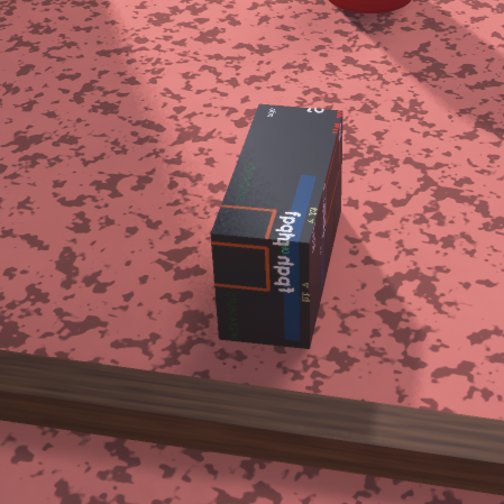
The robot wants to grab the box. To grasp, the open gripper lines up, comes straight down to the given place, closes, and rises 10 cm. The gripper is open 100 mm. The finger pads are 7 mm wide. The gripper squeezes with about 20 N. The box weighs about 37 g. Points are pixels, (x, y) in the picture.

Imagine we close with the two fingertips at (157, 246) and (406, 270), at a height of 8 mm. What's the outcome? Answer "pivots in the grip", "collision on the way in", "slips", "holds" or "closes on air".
holds
